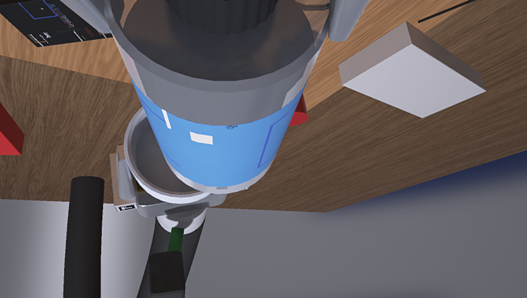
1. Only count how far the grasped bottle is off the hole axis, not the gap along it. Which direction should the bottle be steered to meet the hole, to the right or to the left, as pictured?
It should be steered to the left.
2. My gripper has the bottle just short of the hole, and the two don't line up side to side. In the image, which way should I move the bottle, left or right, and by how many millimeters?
Left, 20.4 mm
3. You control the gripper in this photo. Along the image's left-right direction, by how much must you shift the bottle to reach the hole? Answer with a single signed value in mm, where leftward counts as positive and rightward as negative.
+20.4 mm
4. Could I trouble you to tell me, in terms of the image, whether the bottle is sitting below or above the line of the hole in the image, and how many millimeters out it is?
Below, 13.4 mm
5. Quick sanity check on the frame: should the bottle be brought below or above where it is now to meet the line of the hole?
Above
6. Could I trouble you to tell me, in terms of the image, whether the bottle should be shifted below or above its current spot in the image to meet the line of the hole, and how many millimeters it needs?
Above, 13.4 mm
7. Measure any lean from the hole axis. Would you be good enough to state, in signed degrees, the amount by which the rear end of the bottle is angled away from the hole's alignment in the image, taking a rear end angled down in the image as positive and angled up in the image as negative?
-6°
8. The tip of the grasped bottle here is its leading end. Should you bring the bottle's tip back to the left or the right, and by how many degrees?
The left, 7°
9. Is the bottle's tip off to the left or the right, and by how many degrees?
The right, 7°
